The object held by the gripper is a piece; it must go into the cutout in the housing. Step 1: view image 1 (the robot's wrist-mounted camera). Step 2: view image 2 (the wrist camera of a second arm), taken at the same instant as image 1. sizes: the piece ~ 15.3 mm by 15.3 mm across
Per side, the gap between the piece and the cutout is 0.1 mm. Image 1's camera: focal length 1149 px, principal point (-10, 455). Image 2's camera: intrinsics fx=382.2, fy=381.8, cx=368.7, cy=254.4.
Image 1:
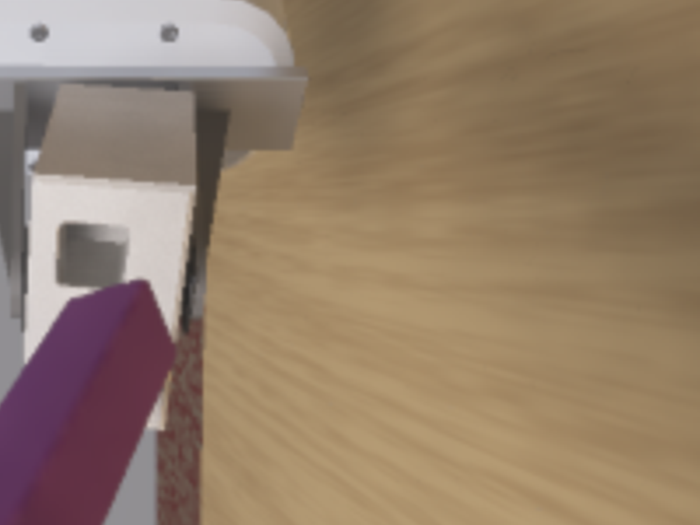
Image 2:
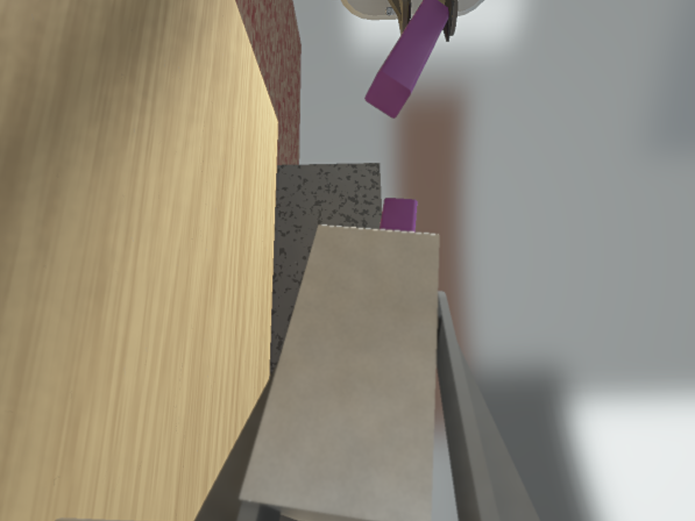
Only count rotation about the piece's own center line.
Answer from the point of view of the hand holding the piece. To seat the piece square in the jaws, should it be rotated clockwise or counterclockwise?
clockwise

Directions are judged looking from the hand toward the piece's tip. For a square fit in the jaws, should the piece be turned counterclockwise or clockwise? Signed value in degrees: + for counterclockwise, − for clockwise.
-27
